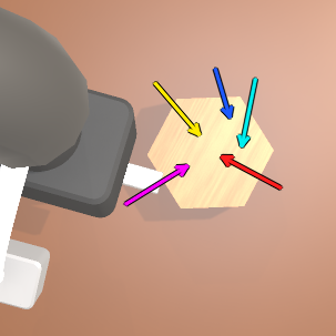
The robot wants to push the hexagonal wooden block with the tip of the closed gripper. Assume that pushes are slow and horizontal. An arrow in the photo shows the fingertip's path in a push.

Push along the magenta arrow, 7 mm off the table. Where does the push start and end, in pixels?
From (126, 203) to (186, 166)

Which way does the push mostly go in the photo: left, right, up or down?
right

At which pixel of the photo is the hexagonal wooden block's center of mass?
(211, 151)

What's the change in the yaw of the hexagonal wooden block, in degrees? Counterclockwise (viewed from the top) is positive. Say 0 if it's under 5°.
0
